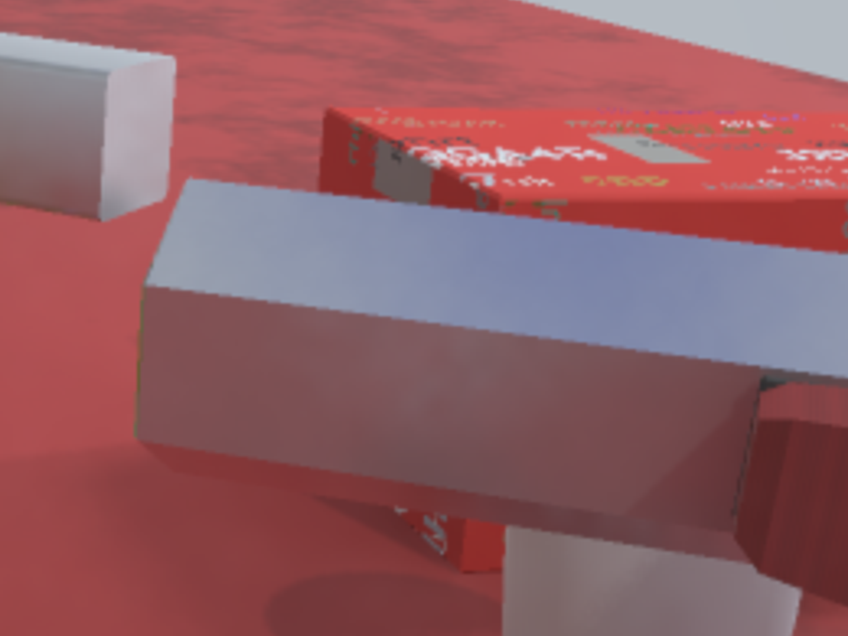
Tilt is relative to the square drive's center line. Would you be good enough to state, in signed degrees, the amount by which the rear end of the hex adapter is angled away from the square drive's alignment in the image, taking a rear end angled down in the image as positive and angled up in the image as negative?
-3°

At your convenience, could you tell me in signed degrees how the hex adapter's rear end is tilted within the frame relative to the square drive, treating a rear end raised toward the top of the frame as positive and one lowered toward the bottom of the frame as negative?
+3°

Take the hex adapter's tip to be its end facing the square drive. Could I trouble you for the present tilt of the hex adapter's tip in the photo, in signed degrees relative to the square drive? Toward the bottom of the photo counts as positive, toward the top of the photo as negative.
+3°

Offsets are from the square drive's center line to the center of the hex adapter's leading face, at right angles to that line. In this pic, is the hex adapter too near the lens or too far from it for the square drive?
Too far

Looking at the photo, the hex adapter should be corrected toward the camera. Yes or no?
Yes

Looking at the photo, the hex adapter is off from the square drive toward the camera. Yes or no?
No

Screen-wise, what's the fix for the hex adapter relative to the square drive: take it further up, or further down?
Take it further up on the screen.

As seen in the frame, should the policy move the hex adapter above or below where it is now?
Above

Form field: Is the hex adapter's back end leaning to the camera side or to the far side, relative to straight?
The back end leans 9° to the far side.

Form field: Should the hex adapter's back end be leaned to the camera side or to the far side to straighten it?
The back end should be leaned 9° to the camera side.
